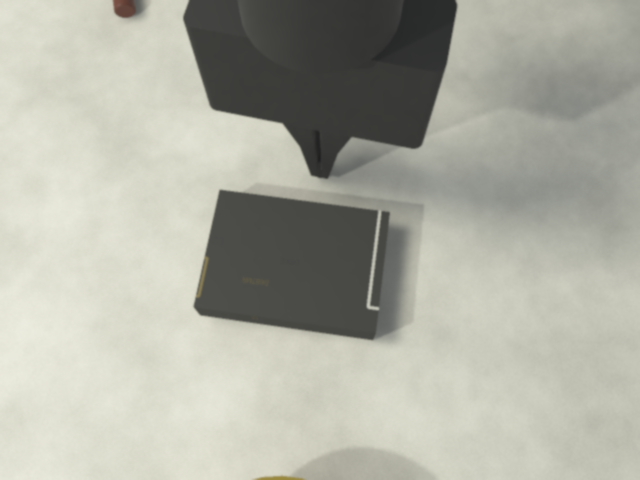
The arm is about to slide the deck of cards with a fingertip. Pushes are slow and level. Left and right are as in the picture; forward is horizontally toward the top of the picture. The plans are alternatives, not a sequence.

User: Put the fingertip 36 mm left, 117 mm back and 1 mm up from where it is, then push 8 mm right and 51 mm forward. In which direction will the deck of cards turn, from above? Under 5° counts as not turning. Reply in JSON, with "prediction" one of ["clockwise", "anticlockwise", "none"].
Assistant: {"prediction": "clockwise"}

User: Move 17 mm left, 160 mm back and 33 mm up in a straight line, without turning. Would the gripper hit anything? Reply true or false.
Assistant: true

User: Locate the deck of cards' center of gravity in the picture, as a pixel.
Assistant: (295, 263)
